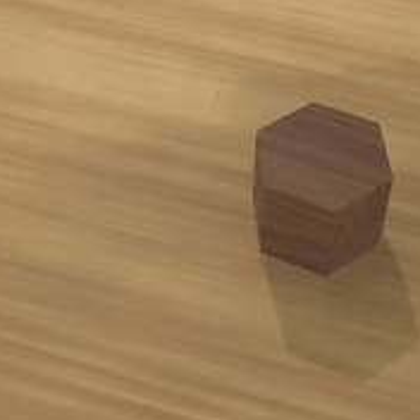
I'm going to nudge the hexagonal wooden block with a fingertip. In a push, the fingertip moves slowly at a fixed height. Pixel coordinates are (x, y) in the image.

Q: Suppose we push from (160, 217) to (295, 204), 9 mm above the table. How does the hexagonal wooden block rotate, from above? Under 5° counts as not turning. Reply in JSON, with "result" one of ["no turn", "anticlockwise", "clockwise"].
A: {"result": "no turn"}
